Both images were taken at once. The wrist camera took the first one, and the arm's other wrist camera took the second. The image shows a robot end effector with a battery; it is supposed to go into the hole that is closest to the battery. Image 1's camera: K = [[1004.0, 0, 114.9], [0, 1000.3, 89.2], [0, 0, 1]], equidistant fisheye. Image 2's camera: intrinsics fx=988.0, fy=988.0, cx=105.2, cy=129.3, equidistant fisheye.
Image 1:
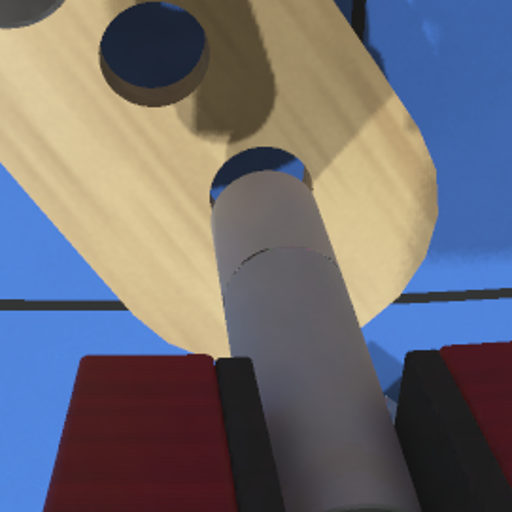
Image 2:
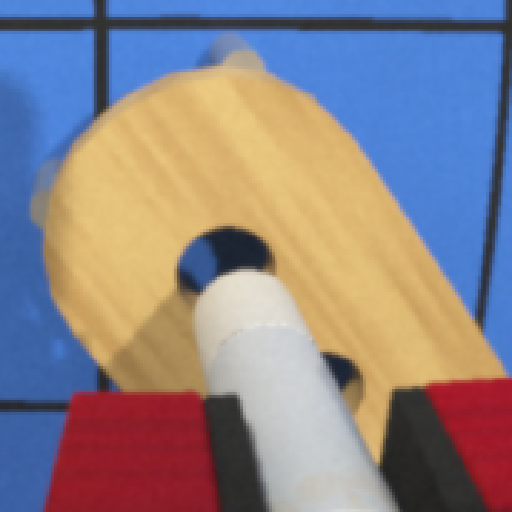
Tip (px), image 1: x=264, y=216
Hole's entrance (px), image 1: x=261, y=194
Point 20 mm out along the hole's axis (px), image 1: x=291, y=292
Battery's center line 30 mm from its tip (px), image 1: x=314, y=420
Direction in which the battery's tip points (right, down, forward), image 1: [0.01, -0.38, 0.93]
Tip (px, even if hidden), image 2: x=244, y=317
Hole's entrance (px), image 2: x=226, y=274
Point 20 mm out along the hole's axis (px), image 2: x=252, y=359
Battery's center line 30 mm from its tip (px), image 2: x=299, y=470
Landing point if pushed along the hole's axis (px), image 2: x=234, y=286
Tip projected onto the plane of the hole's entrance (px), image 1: x=253, y=182

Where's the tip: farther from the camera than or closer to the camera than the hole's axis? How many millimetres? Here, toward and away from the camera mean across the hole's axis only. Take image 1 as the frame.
Closer, 1.7 mm

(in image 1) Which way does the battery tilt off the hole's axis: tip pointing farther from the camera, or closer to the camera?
Closer

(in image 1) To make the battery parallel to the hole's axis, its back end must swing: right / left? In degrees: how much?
Right, 1 degree

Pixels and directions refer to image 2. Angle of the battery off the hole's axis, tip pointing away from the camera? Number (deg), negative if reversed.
3
